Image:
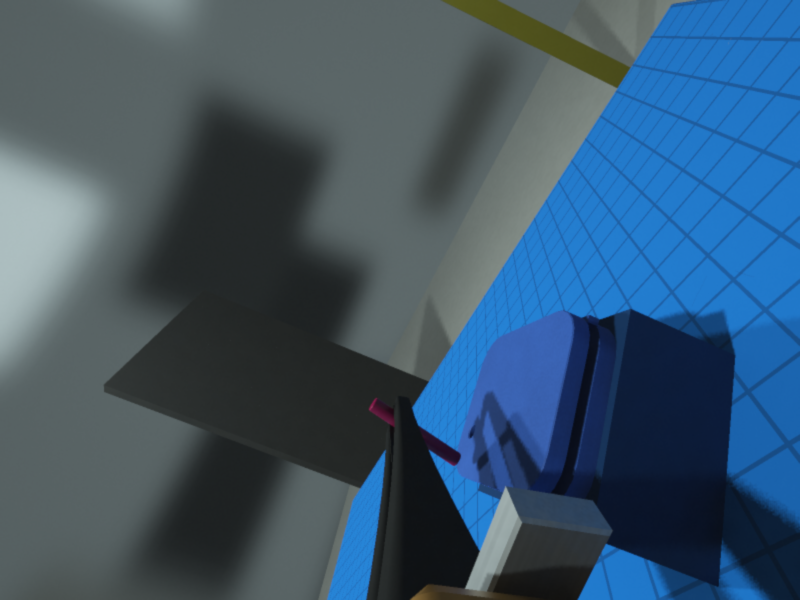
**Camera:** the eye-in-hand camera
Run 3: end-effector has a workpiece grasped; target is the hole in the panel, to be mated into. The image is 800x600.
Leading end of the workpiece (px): (457, 459)
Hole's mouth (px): (471, 431)
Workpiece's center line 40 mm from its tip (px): (379, 408)
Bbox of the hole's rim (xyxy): [468, 424, 474, 437]
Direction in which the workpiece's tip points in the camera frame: [0.83, 0.56, 0.03]
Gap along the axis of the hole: 8.1 mm
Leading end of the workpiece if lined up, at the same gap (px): (456, 424)
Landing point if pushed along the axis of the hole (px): (474, 466)
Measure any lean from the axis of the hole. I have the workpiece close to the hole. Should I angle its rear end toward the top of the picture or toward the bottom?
Bottom
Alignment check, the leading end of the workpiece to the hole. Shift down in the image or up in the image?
Up
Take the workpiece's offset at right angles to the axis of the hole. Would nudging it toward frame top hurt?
No
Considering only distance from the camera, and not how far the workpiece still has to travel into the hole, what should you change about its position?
Move it farther from the camera
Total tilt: 12°
